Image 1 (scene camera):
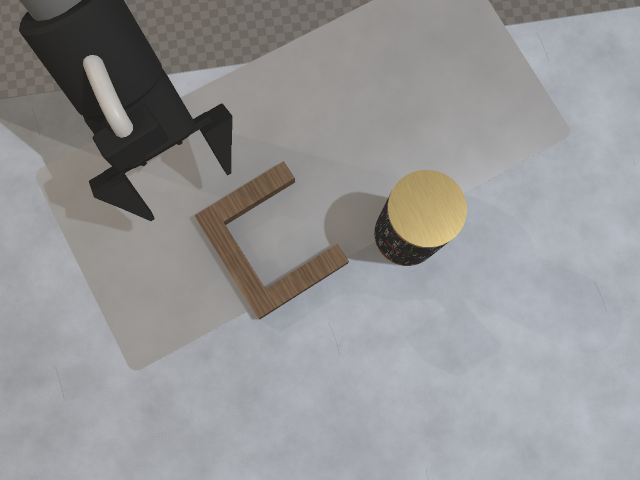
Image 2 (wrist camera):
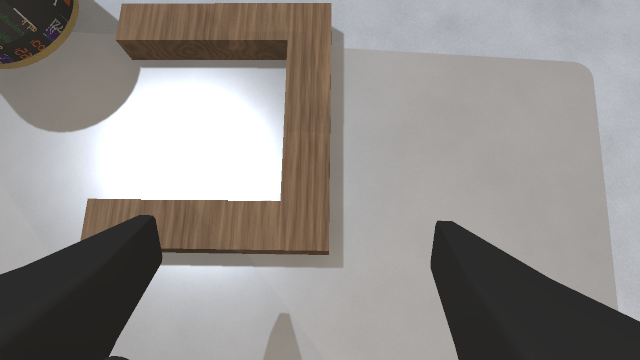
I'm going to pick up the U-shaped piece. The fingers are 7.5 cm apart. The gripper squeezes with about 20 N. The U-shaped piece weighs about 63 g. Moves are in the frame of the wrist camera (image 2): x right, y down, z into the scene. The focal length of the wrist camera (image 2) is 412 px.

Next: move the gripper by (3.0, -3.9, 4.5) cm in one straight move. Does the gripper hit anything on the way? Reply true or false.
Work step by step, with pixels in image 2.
Path of the gripper's tip: (294, 240) to (380, 120)
Height above the table: 7.6 cm to 4.3 cm
Nothing is in the way.
Answer: false
